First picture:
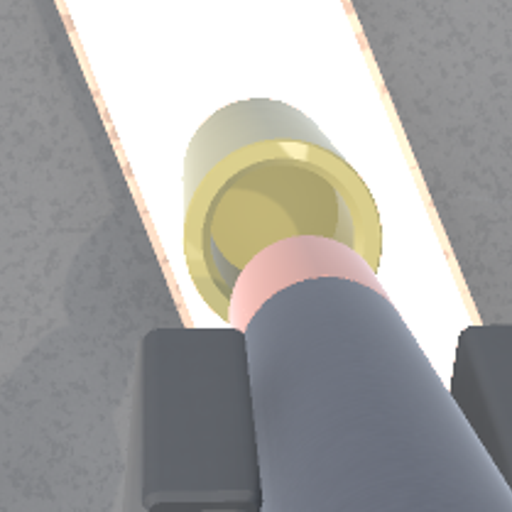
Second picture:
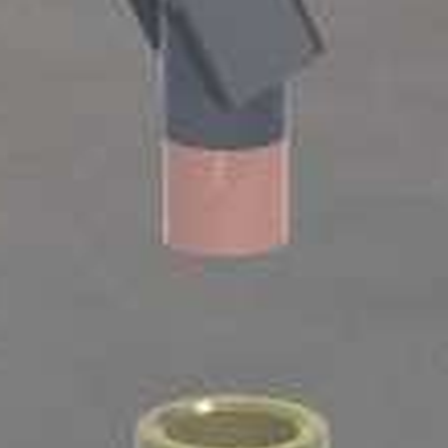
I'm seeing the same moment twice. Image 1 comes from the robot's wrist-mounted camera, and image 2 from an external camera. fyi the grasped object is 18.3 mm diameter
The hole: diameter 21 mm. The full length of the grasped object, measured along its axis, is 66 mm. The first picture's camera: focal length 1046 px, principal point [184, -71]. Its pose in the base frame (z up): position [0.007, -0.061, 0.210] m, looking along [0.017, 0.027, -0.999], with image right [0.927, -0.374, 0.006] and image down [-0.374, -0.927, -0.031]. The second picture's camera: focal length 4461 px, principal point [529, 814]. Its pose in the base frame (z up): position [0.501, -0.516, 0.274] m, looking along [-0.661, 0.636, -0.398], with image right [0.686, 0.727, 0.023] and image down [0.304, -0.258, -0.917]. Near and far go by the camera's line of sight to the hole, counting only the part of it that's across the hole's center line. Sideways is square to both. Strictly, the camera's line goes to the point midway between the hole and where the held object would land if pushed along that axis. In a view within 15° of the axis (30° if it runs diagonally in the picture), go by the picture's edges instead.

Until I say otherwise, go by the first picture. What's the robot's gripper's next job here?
It's lined up and straight, so push it straight in.

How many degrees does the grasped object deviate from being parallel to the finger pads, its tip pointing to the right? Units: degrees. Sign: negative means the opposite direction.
+2
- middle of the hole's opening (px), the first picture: [283, 239]
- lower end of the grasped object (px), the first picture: [307, 313]
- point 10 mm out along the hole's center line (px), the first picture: [290, 259]
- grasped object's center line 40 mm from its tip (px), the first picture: [370, 485]
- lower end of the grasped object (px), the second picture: [225, 240]
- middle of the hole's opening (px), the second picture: [231, 424]
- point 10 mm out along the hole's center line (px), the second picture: [231, 361]
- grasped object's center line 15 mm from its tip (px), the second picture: [224, 142]
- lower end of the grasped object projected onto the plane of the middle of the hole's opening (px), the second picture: [225, 425]
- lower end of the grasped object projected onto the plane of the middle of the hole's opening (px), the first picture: [282, 246]

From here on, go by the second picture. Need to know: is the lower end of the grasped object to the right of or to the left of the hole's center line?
left

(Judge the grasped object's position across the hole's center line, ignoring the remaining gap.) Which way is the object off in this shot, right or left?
It's off to the left.
